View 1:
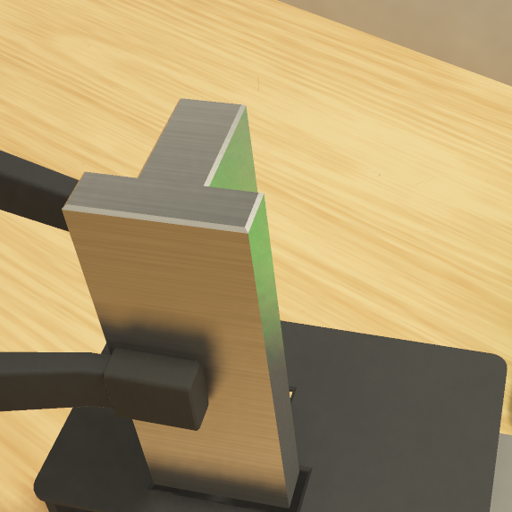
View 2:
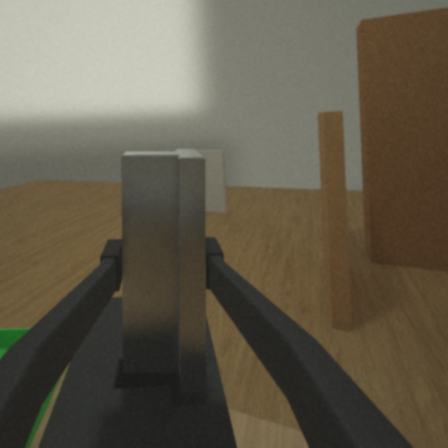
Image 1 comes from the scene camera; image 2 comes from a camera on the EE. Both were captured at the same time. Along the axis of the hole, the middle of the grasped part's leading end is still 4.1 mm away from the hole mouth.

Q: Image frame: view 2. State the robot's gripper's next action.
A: Tilt the grasped part's top 2.4° to the left, pivoting on its leading end. Move the grasped part 3 mm to the left. Then push it straight in.
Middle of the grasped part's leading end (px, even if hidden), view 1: (241, 438)
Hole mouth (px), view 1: (244, 439)
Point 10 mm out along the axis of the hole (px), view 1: (241, 419)
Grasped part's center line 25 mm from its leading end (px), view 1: (231, 388)
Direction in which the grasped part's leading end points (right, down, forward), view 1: [0.04, 0.70, 0.71]
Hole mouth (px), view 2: (158, 370)
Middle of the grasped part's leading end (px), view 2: (162, 362)
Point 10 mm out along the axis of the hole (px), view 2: (157, 351)
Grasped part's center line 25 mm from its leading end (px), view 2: (162, 315)
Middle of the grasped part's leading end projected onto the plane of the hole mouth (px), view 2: (163, 369)
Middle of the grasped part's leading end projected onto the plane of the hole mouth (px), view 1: (242, 446)
